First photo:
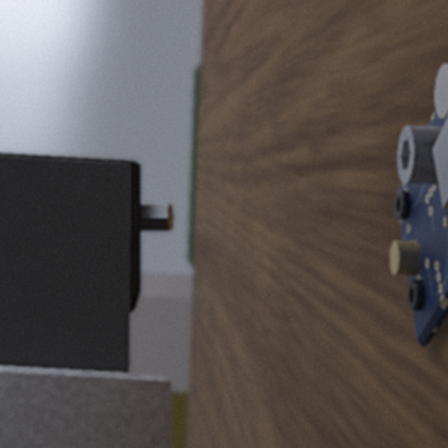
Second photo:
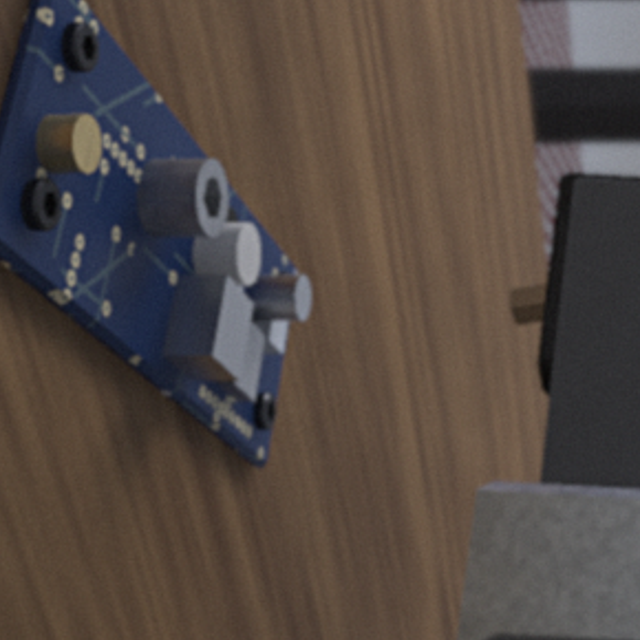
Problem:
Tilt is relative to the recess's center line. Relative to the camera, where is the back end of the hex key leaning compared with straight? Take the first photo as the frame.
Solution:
Away from the camera
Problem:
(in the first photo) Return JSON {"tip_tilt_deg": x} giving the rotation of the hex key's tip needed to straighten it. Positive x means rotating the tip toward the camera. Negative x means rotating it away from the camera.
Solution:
{"tip_tilt_deg": -12.6}
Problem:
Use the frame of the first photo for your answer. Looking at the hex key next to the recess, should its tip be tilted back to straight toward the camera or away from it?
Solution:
Its tip should be tilted back away from the camera.
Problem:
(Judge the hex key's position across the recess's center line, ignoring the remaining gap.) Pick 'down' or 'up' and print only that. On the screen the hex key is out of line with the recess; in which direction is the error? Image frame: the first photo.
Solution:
down
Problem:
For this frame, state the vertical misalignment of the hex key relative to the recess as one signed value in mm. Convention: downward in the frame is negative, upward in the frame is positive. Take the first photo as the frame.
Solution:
-9.3 mm
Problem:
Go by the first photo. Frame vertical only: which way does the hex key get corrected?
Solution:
Toward the top
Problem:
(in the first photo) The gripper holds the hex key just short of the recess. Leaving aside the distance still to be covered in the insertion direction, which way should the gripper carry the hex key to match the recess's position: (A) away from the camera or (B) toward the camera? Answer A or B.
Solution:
A
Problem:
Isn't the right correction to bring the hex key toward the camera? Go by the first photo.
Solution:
No
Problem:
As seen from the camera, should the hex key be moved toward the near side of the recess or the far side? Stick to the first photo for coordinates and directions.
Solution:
far
